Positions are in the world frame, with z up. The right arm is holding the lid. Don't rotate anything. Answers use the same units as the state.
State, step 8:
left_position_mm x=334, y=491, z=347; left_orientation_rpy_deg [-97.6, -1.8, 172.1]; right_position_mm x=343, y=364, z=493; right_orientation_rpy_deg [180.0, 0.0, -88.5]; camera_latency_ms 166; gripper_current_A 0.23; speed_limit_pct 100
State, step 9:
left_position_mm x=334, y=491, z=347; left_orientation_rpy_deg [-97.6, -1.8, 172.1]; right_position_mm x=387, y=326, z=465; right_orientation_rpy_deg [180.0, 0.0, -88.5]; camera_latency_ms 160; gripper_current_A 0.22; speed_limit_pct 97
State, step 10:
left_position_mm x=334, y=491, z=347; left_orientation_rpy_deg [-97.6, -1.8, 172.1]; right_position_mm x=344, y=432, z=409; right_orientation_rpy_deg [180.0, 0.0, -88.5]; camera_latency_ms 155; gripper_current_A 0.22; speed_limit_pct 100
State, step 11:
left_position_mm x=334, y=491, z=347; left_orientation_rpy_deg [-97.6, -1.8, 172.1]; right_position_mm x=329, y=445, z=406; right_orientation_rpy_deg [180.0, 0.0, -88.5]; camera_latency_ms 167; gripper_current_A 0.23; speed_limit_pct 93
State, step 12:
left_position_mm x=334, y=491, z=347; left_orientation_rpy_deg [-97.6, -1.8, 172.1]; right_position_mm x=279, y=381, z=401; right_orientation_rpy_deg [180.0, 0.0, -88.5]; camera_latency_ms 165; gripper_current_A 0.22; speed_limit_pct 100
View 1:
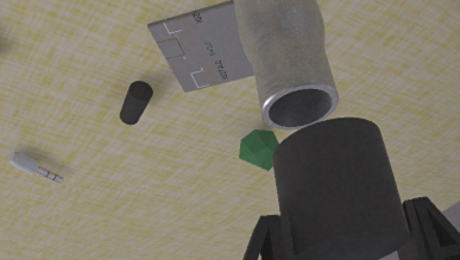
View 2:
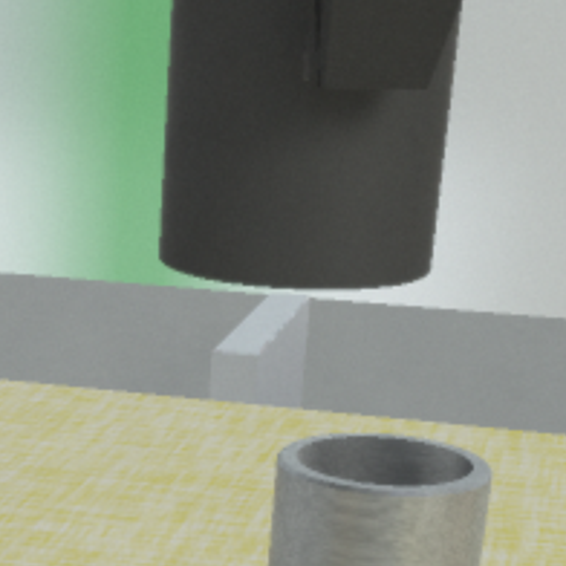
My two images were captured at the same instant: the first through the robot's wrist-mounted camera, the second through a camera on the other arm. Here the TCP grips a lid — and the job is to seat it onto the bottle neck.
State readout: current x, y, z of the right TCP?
x=279, y=381, z=401
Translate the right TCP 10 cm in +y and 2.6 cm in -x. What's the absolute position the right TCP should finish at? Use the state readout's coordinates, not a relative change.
x=253, y=481, z=401
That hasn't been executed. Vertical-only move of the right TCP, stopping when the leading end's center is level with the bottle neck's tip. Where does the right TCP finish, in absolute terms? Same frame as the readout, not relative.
x=279, y=381, z=379
